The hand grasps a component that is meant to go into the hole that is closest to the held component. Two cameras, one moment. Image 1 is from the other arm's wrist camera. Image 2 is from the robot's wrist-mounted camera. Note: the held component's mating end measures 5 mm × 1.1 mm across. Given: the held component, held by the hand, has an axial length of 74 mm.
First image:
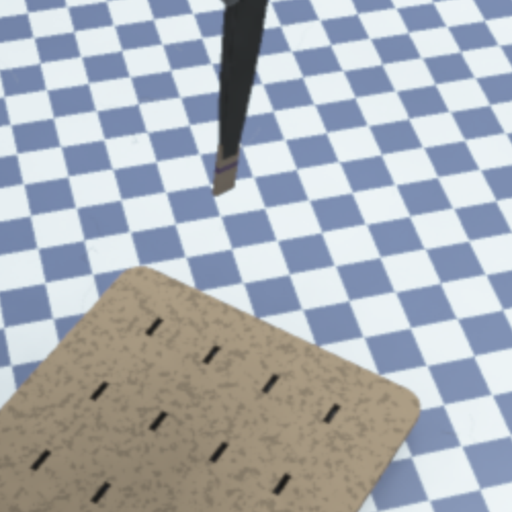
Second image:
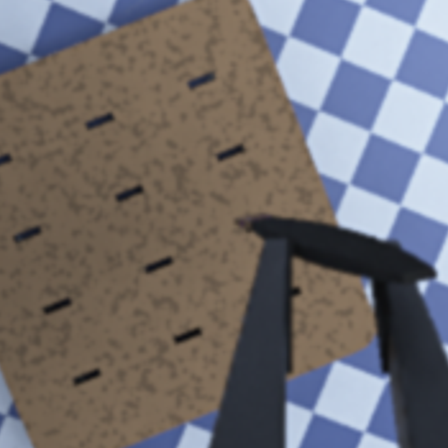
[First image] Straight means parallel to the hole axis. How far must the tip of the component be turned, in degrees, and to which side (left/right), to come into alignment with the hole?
7 degrees, right

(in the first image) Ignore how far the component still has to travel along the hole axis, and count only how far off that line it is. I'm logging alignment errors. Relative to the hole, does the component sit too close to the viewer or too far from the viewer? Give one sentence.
It sits too close to the viewer.

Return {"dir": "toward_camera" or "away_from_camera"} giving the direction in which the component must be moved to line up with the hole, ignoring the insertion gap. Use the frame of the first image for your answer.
{"dir": "away_from_camera"}

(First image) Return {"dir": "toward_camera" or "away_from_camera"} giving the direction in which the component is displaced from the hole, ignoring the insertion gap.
{"dir": "toward_camera"}

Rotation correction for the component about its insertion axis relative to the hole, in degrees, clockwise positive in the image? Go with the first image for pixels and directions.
-13

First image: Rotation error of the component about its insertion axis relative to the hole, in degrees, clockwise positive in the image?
+13

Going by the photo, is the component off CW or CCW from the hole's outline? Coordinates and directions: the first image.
It's off 13° CW.

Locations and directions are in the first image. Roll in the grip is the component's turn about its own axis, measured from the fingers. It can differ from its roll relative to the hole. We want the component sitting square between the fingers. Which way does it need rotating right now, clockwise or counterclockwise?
It needs rotating clockwise, by 9°.

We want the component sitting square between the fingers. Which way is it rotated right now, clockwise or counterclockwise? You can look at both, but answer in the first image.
Right now it's rotated counterclockwise, by 9°.

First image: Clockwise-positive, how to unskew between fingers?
+9°

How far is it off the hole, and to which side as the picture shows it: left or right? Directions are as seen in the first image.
3 mm to the right

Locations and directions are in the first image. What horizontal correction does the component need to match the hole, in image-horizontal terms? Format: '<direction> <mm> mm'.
left 3 mm

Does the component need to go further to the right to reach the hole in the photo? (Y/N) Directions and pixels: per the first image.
N

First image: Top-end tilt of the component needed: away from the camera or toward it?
The top end needs tilting 10° toward the camera.
